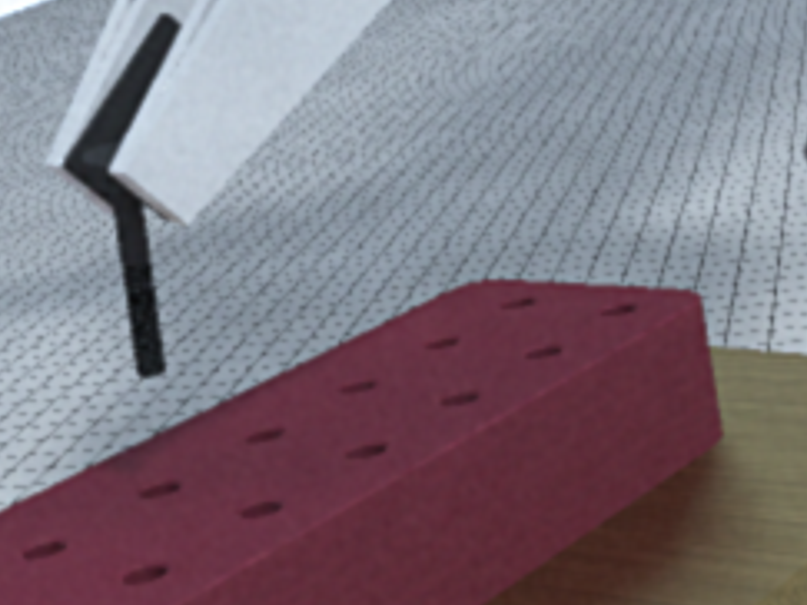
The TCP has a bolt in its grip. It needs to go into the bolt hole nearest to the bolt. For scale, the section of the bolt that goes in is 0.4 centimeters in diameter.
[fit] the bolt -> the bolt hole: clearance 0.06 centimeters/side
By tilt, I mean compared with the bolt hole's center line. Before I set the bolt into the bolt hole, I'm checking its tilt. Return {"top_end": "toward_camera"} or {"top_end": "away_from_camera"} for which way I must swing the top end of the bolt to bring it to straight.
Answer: {"top_end": "away_from_camera"}
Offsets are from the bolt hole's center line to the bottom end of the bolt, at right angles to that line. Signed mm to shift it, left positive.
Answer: 2 mm
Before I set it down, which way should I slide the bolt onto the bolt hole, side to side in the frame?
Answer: Left
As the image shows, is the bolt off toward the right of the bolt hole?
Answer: Yes
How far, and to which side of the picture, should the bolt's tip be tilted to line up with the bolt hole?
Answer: 4° to the right
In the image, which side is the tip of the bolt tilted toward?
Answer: Left
